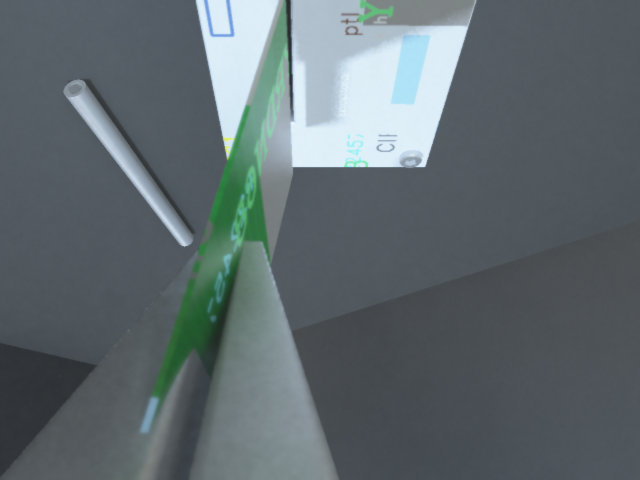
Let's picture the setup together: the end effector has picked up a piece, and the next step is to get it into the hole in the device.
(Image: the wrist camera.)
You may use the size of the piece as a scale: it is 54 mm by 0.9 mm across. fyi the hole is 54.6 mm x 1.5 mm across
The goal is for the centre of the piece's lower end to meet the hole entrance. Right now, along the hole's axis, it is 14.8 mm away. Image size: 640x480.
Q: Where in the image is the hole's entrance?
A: (288, 45)
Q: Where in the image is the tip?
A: (288, 100)
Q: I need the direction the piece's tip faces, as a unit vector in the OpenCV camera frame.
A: [0.17, -0.85, 0.50]
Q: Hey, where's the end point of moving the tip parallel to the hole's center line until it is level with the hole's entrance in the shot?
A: (288, 52)
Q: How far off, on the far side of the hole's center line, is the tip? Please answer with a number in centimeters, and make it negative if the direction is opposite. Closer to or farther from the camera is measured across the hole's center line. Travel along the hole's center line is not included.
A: +0.20
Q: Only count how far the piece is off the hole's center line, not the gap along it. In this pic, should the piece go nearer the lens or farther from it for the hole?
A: Nearer
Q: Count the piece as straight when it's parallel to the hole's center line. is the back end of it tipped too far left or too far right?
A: left
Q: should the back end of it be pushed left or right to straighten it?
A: right
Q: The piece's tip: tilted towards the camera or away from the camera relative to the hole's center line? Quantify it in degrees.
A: Away, 1°
